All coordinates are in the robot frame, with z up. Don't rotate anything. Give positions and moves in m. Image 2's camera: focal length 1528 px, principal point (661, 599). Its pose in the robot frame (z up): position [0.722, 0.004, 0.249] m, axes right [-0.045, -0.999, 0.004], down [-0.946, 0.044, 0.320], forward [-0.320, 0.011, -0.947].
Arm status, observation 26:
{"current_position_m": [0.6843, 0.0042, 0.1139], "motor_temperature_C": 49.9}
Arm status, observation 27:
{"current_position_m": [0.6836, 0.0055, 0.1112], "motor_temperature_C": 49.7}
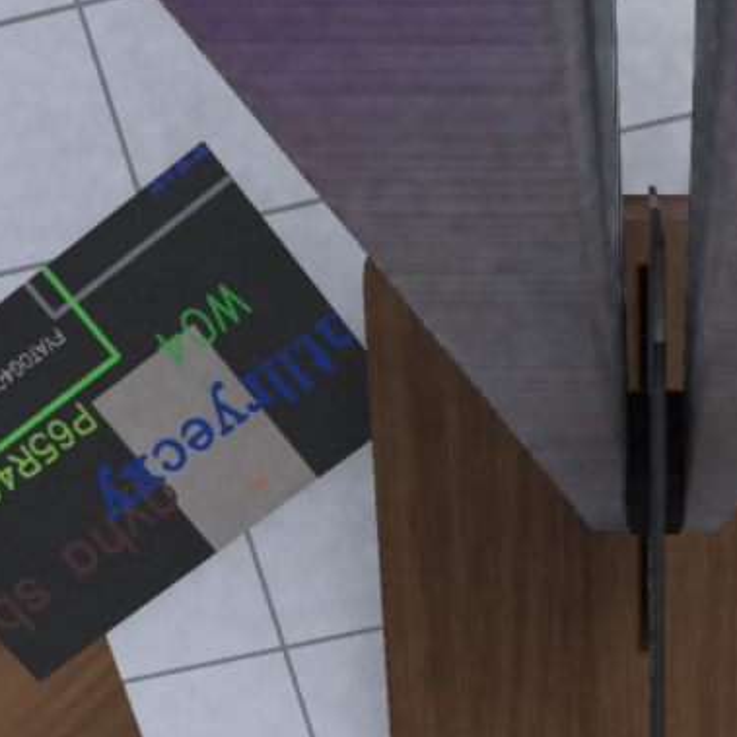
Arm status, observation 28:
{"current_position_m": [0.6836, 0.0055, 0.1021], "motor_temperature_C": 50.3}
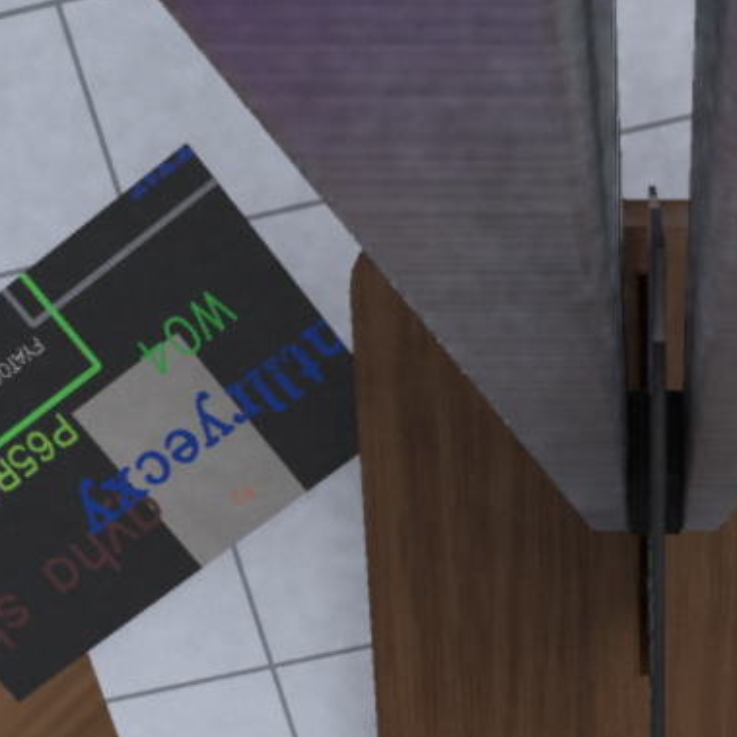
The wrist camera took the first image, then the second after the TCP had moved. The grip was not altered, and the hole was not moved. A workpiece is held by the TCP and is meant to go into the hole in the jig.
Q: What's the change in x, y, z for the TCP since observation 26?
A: [-0.0007, 0.0013, -0.0118]
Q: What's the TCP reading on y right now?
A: 0.0055
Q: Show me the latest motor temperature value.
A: 50.3 C
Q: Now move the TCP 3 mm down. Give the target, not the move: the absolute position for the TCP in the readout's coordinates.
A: [0.6836, 0.0055, 0.0991]
